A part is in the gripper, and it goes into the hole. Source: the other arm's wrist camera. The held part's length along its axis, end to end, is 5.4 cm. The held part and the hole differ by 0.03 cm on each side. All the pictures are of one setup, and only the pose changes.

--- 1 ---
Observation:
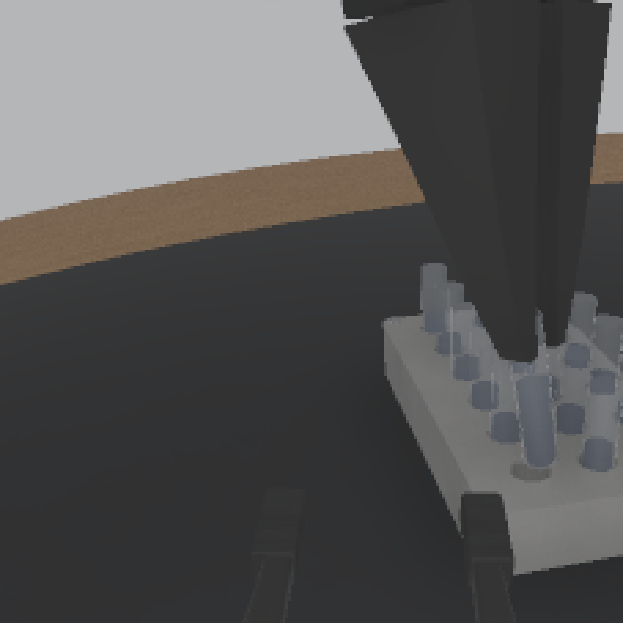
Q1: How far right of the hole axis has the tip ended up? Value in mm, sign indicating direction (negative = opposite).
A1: 3.6

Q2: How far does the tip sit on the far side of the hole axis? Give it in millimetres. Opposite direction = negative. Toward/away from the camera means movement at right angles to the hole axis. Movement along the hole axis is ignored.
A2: 4.5
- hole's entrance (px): x=530, y=470
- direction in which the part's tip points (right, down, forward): [0.22, 0.82, 0.53]

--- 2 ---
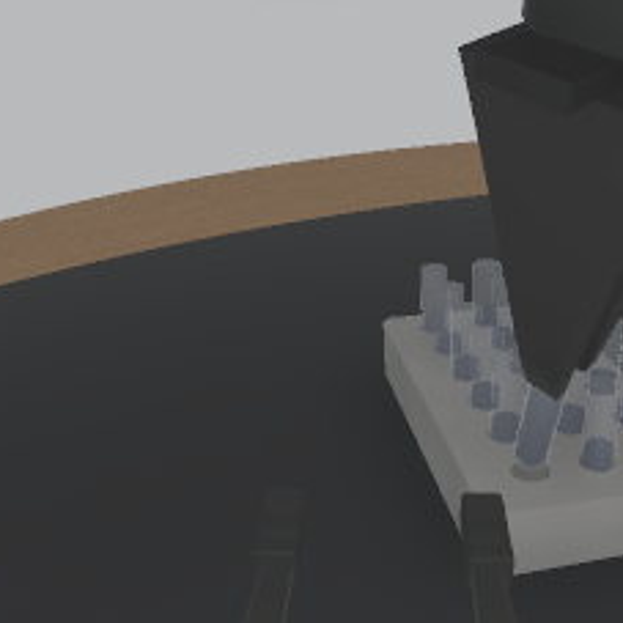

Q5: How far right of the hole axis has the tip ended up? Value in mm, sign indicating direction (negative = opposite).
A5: -0.5

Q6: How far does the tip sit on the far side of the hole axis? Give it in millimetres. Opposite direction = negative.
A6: 2.3
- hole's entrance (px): x=530, y=470
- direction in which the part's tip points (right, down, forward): [0.00, 0.58, 0.82]

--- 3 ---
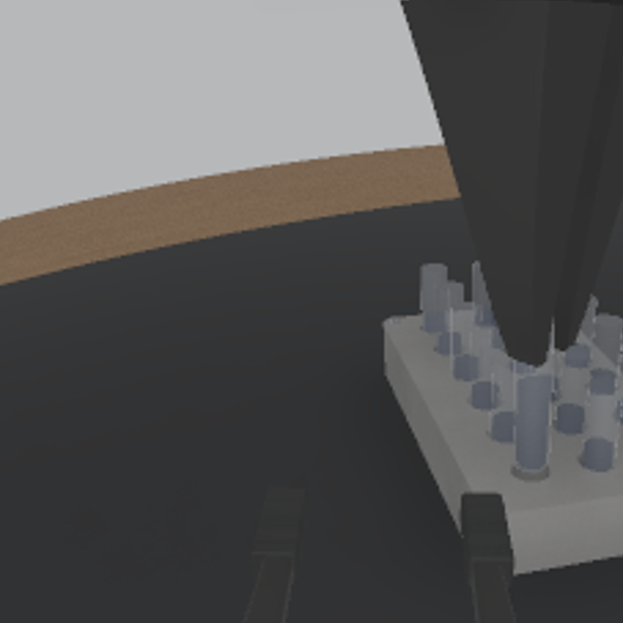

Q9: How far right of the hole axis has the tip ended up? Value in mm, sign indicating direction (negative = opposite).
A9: 0.0

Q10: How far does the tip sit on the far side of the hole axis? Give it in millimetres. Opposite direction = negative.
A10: 0.1
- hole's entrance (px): x=530, y=470
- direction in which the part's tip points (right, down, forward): [0.09, 0.82, 0.57]

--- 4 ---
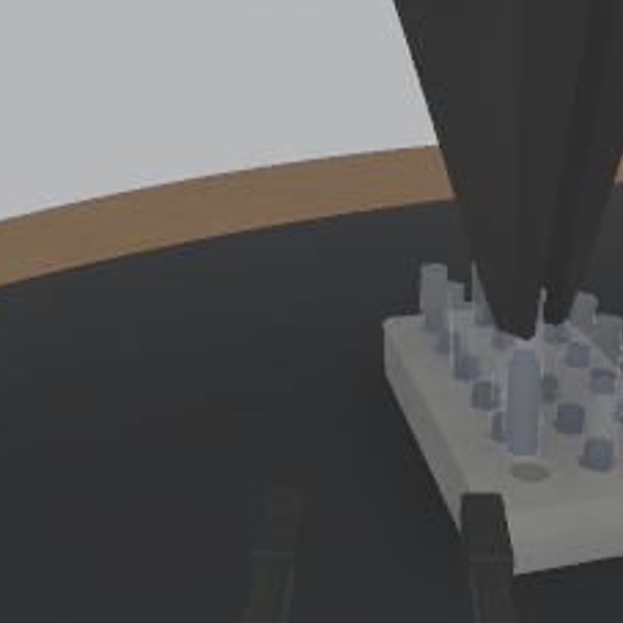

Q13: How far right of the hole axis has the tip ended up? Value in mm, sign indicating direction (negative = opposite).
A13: -3.3

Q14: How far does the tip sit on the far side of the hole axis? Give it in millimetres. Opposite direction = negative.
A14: -5.7
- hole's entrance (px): x=530, y=470
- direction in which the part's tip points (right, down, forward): [0.04, 0.92, 0.38]

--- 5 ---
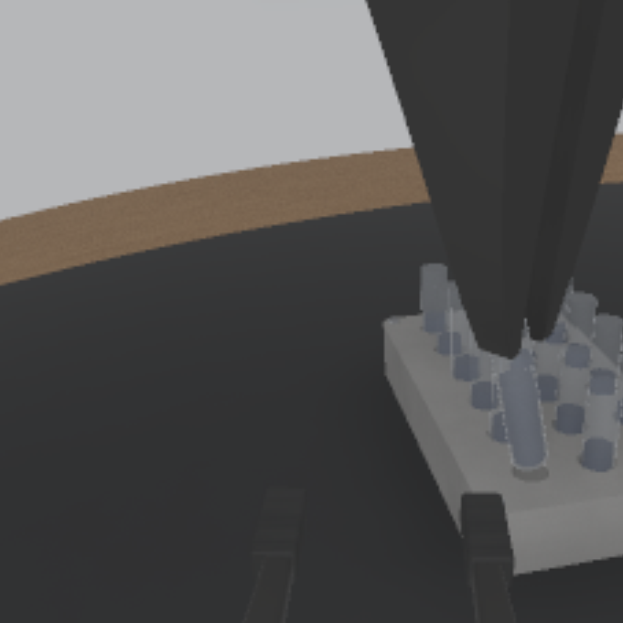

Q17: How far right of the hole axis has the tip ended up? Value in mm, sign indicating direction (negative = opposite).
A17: -0.3

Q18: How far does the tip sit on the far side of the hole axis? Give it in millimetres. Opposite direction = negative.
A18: -13.3
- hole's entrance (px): x=530, y=470
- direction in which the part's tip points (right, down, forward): [0.26, 0.79, 0.56]

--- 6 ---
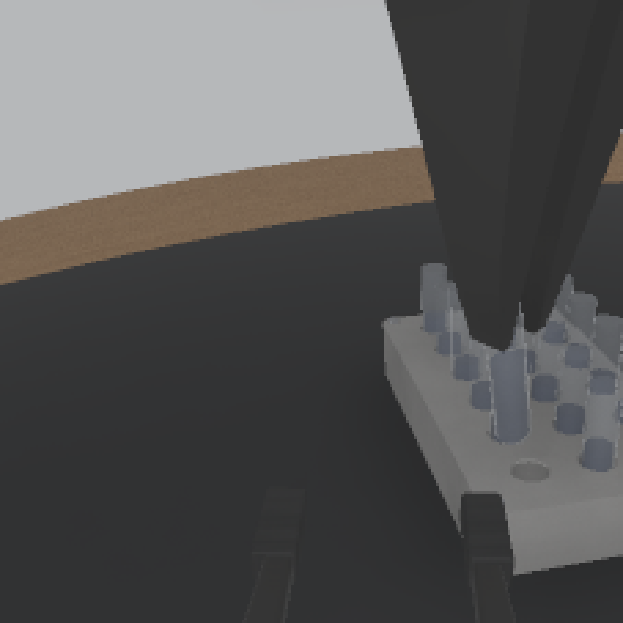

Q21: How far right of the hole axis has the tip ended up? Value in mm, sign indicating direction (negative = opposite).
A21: -6.4

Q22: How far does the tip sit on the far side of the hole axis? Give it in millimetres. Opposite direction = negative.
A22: 1.4
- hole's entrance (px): x=530, y=470
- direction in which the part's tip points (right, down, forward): [0.20, 0.66, 0.72]

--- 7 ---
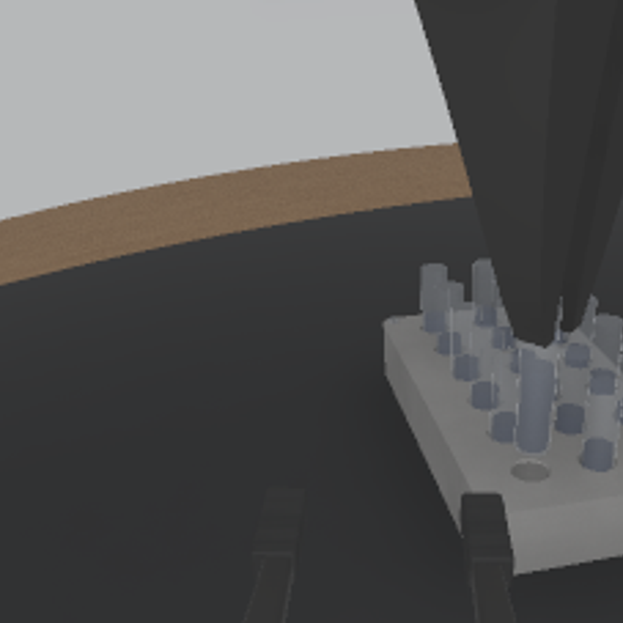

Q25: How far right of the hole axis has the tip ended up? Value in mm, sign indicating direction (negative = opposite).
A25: 0.0

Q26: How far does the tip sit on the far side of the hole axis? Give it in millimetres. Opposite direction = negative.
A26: 0.0
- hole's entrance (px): x=530, y=470
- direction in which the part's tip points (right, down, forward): [0.05, 0.81, 0.58]

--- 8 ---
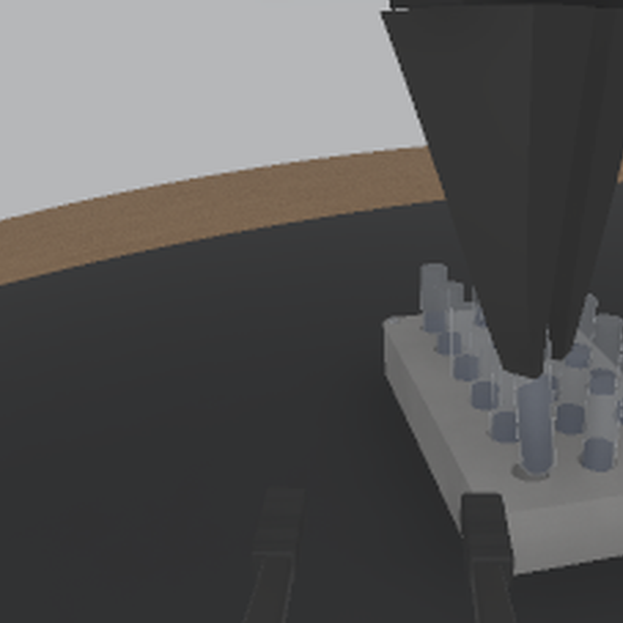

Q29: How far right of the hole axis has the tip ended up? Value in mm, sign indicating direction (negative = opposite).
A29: 2.4

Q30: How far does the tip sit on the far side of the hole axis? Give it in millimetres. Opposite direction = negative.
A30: 1.5
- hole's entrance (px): x=530, y=470
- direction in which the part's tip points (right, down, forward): [0.19, 0.74, 0.64]
